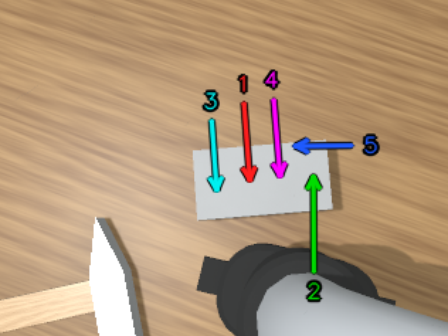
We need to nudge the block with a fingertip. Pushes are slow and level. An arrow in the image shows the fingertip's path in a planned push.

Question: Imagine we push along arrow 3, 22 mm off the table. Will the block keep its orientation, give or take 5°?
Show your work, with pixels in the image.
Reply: The push goes from (211, 120) to (216, 189).
In the image, it goes mostly down.
The center of mass is at (262, 181).
The push's line passes left of the center of mass.
Pushing down, left of the center of mass, turns it counterclockwise.
Answer: No
